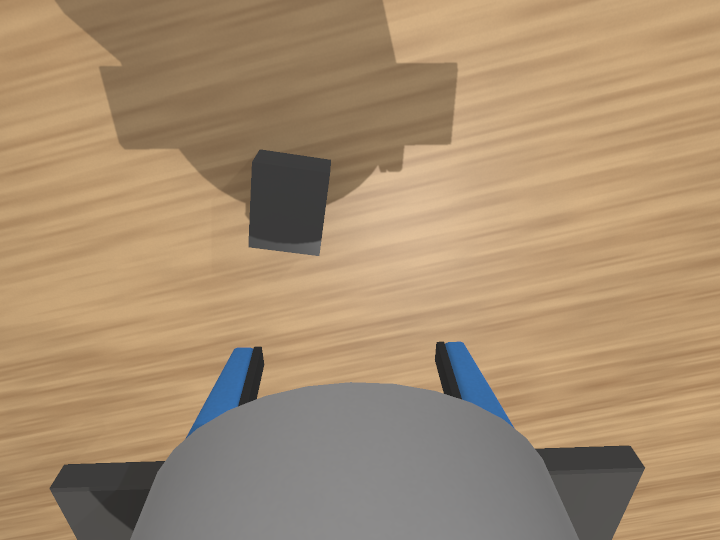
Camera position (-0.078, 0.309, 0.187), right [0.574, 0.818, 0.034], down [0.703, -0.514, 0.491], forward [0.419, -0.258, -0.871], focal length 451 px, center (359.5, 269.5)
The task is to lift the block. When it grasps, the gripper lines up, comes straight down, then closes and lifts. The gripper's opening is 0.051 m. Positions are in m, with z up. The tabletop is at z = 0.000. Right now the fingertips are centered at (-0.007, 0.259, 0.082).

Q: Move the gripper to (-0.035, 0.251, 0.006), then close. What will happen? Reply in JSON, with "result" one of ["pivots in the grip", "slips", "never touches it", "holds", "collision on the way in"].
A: {"result": "holds"}

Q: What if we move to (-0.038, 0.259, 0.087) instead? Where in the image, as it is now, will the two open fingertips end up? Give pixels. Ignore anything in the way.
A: (178, 289) and (376, 284)

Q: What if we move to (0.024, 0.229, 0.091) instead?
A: (250, 475) and (407, 470)
